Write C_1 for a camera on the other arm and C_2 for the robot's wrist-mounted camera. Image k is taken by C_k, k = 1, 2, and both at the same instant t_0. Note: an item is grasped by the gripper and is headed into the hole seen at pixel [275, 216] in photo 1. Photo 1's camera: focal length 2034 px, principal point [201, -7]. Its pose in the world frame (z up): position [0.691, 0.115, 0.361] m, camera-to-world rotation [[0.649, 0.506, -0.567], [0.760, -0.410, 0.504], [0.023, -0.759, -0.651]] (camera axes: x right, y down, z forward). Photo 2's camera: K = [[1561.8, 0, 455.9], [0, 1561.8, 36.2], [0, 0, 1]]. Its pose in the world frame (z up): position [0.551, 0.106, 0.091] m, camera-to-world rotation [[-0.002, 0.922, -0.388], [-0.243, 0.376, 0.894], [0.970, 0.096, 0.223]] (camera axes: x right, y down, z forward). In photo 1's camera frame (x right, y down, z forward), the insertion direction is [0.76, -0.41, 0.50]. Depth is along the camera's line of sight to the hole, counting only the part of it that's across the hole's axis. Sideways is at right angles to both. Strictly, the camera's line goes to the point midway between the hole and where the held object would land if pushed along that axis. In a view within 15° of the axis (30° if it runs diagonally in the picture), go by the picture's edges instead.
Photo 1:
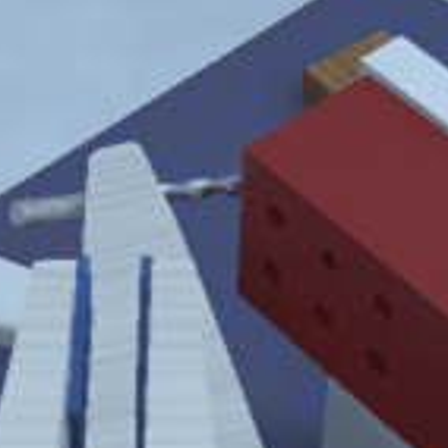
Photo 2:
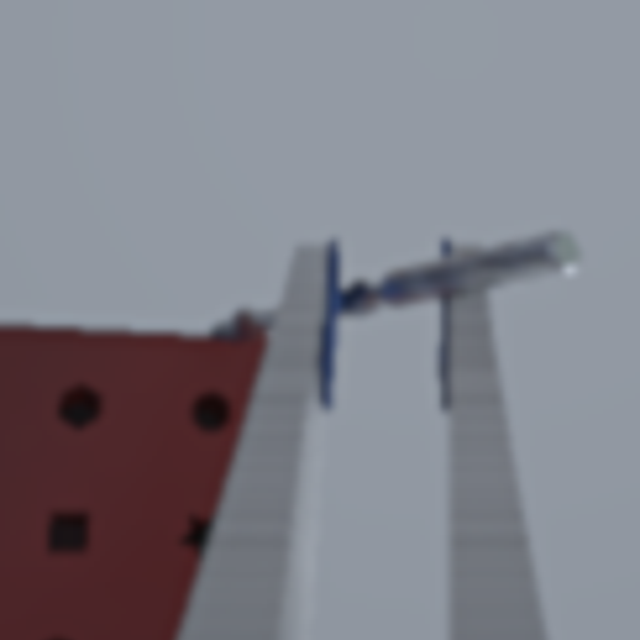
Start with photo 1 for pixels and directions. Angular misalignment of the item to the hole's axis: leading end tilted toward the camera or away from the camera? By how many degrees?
25° away
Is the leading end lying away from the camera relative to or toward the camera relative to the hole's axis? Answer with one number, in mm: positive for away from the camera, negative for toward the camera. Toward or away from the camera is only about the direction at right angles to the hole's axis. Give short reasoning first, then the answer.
Leading end at [236, 186], hole at [275, 216]
Gap along the axis ≈ 1.0 mm
Pushed straight in, it lands at [240, 183]
Its miss has a component of 13.1 px away from the camera
Scale that way ≈ 2.8 px/mm
Offset = 13.1 / 2.8 = 4.7 mm
Answer: 4.7
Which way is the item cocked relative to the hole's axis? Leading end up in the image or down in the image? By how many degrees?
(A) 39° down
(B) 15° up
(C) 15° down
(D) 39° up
C
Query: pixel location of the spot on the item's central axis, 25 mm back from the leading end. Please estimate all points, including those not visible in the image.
[140, 198]
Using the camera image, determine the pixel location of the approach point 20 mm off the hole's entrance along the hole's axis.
[186, 272]
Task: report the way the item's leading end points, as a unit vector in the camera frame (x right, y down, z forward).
[0.64, -0.01, 0.77]
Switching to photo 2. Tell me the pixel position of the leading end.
[222, 328]
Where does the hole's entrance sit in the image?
[211, 412]
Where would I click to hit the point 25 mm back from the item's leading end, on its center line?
[364, 296]
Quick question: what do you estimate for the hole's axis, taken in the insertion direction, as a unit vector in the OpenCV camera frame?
[-0.24, 0.38, 0.89]
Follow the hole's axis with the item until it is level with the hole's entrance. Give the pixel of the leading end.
[221, 330]
